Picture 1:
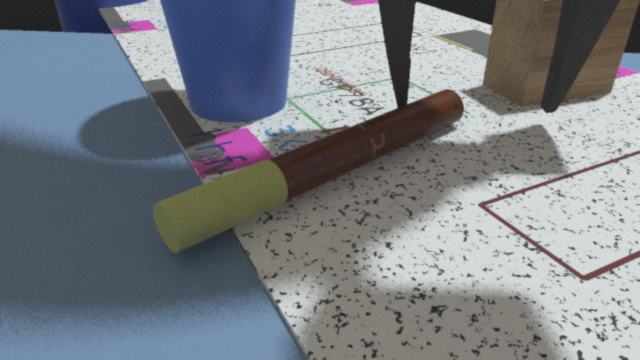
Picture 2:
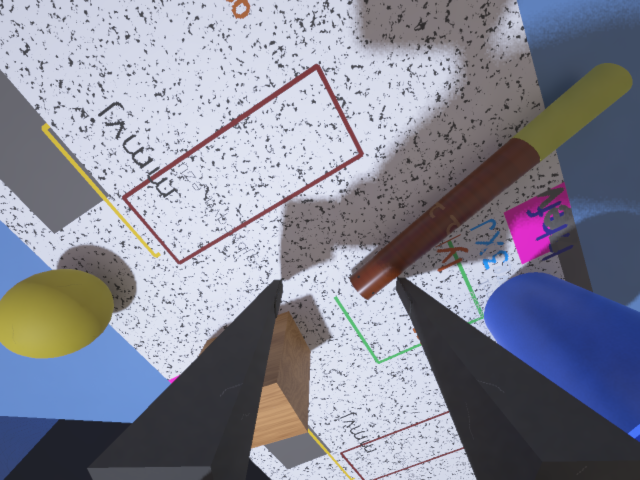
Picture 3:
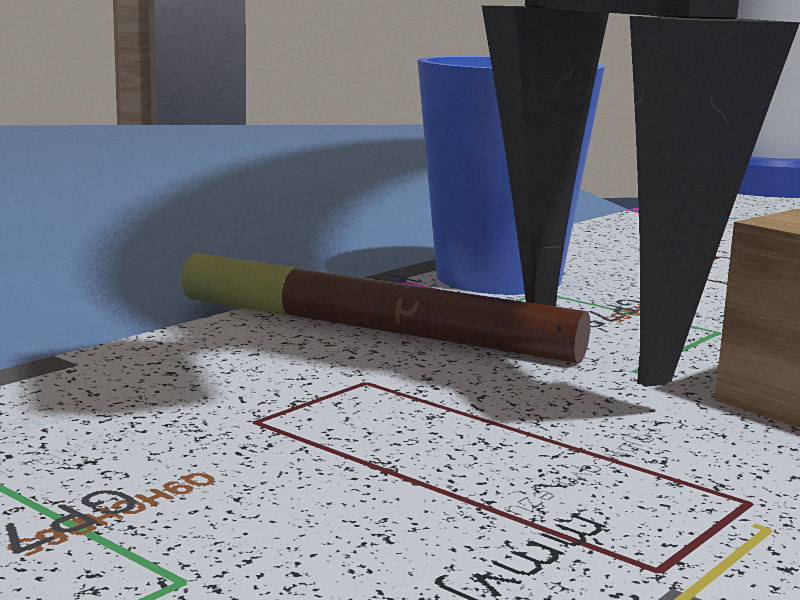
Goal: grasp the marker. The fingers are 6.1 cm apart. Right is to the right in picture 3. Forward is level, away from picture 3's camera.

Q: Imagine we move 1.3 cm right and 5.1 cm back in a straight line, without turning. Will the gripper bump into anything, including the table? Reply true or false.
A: true
